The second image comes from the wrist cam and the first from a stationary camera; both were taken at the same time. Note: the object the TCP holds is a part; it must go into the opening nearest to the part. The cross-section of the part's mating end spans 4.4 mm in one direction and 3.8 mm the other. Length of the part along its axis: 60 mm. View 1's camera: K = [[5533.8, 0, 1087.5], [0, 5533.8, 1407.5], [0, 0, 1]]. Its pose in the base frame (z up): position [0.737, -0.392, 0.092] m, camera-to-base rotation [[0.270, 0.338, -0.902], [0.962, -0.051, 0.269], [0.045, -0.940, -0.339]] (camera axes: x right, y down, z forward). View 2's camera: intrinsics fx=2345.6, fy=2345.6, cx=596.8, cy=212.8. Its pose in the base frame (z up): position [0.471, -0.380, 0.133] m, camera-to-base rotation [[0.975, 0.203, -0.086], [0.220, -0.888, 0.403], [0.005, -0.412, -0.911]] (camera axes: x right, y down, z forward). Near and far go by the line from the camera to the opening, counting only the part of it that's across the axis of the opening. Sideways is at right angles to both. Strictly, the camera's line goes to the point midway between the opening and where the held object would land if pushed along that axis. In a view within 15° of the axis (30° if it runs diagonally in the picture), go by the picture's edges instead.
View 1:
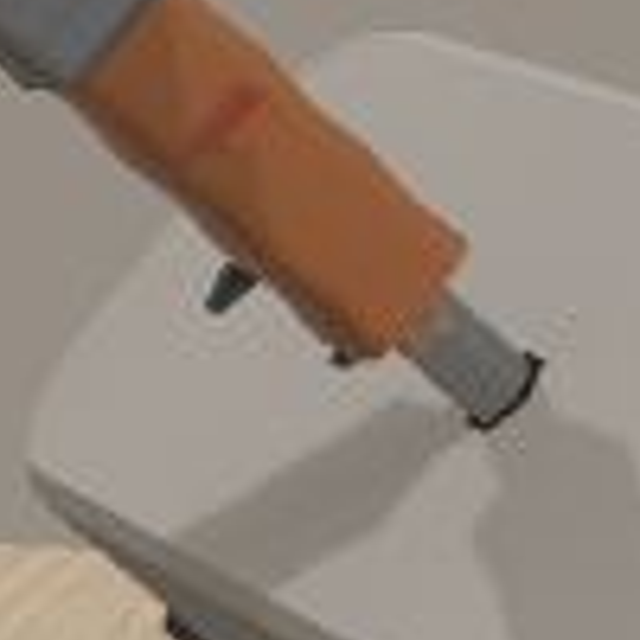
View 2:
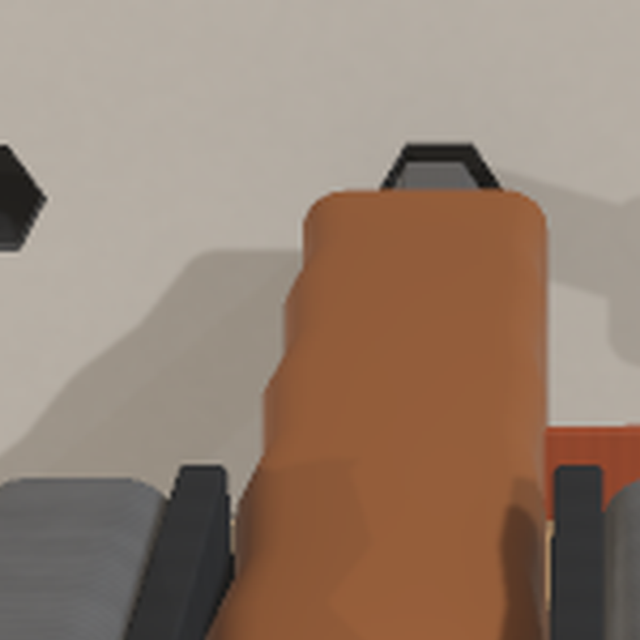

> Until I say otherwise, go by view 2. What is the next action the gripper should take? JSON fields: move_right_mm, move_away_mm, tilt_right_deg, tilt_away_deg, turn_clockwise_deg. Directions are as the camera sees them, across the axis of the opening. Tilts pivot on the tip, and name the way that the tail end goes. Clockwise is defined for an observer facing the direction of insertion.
{"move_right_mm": 0.2, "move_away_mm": -0.1, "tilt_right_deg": -1, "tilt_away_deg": 0, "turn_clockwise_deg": 0}
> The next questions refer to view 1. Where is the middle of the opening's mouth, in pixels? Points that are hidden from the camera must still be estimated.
[505, 392]
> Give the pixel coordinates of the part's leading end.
[500, 390]
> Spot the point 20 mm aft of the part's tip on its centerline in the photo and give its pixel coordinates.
[222, 133]
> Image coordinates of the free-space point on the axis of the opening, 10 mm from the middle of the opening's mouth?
[368, 265]
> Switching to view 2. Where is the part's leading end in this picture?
[436, 201]
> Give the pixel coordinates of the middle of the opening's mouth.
[441, 197]
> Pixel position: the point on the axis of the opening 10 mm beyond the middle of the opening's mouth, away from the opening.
[427, 302]
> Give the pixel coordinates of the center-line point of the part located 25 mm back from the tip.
[401, 513]
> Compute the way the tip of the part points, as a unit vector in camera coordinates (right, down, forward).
[-0.02, -0.41, 0.91]
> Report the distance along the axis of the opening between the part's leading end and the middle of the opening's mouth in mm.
0.2 mm
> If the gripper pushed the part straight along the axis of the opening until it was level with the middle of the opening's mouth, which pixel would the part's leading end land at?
[436, 199]
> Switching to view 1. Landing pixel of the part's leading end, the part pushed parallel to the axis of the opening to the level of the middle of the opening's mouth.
[502, 393]
